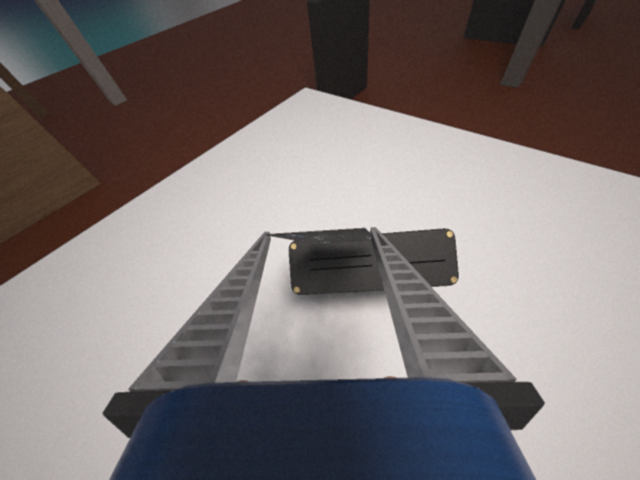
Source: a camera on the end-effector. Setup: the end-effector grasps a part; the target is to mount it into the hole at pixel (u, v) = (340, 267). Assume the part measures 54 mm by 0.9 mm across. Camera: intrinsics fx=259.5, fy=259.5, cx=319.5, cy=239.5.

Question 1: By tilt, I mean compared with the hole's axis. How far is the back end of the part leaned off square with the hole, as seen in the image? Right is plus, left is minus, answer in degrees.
-12°

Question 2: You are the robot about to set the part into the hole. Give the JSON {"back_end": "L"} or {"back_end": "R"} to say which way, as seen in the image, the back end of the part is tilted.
{"back_end": "L"}

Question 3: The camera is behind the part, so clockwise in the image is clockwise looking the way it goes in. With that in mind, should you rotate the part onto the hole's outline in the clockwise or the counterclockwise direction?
Rotate it in the counterclockwise direction.

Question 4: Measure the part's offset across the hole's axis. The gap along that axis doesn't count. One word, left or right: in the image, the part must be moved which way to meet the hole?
left

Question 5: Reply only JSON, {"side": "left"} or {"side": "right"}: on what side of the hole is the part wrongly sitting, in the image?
{"side": "right"}

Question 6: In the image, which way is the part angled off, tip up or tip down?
Tip down

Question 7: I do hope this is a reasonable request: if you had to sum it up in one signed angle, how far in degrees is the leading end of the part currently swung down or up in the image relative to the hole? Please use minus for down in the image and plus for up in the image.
-3°

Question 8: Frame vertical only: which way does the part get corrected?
Toward the bottom
